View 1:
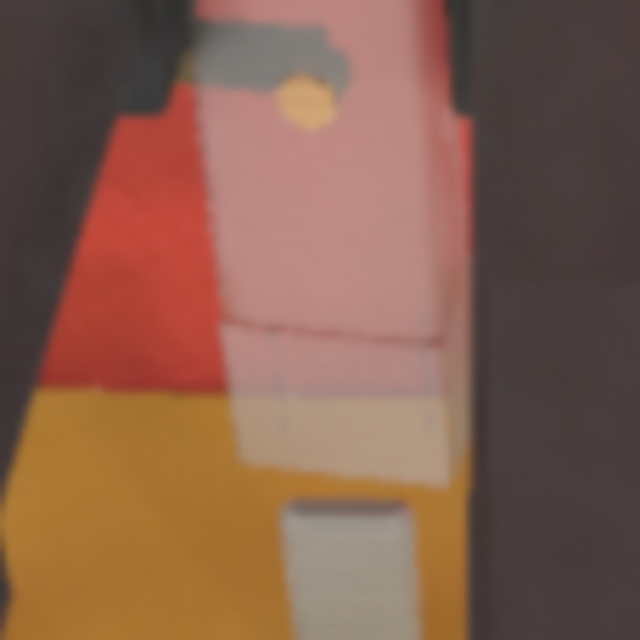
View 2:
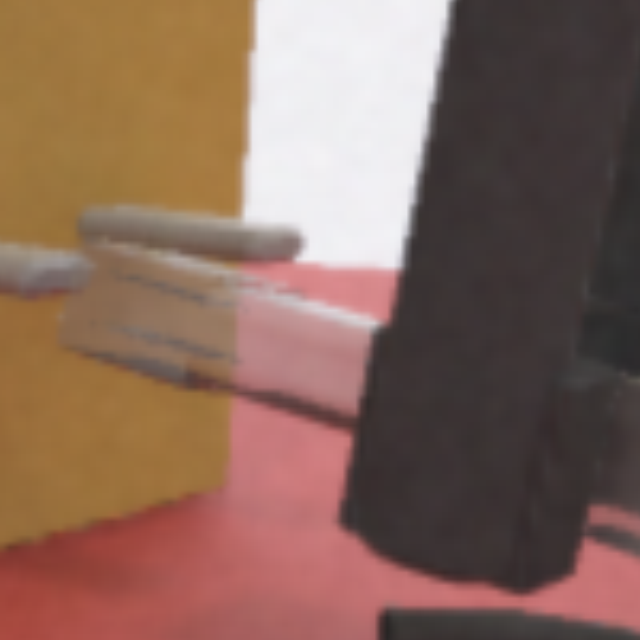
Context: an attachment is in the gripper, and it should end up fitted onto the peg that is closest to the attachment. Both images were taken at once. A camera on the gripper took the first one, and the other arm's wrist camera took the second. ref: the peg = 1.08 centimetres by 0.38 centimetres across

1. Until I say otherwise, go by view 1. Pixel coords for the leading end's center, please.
[358, 436]
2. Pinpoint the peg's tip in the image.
[345, 508]
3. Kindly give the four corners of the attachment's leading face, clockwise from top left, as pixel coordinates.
[271, 386], [478, 407], [453, 490], [236, 464]
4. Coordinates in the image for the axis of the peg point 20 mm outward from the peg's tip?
[330, 335]
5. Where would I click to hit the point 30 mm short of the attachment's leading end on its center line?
[328, 112]
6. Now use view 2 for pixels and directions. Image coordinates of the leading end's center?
[119, 299]
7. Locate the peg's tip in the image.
[63, 278]
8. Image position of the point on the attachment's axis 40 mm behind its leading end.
[524, 425]
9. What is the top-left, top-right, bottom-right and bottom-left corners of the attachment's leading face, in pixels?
[81, 236], [182, 255], [154, 357], [52, 346]
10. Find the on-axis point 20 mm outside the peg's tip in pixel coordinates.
[241, 306]
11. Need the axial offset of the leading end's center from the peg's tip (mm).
7.8 mm
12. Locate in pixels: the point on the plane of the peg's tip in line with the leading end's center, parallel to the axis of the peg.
[53, 288]
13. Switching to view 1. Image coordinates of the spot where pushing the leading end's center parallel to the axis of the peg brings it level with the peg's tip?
[364, 500]
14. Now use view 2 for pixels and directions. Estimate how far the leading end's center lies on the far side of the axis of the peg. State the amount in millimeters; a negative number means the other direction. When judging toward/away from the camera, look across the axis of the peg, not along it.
-1.2
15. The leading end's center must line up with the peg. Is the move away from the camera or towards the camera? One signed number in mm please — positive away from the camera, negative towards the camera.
+1.2
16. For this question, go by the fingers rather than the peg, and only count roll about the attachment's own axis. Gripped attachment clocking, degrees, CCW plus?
-11°
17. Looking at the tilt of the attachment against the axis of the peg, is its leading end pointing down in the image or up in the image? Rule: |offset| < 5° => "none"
up
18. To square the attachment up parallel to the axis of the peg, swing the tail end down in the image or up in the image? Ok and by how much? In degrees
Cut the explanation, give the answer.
up, 7°
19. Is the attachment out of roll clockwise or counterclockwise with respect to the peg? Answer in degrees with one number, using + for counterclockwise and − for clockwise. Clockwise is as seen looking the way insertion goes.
-11
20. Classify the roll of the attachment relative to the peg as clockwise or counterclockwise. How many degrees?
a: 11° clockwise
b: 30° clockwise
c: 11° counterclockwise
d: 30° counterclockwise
a
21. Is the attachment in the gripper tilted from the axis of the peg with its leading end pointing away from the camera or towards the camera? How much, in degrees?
towards, 3°
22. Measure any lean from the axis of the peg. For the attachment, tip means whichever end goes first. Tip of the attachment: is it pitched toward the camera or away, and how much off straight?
Toward, 3°
